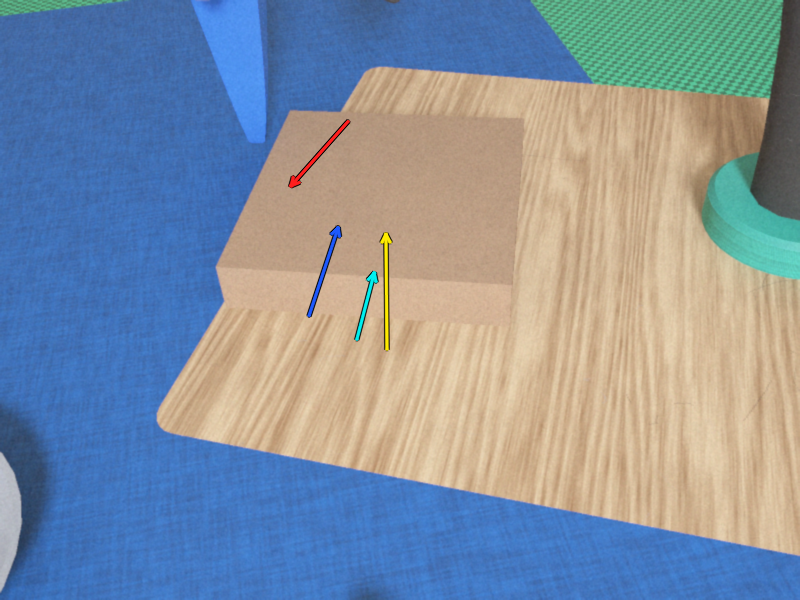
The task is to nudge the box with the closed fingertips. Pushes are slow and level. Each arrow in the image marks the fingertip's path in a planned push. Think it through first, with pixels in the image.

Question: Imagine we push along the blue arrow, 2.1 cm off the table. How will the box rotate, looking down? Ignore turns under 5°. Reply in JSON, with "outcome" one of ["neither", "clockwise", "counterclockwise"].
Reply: Center of mass: (386, 205)
Path: (309, 315) to (338, 227)
Looking along the push, its line passes 2.0 cm left of the center of mass.
Pushing on the left turns it clockwise.
Answer: {"outcome": "clockwise"}
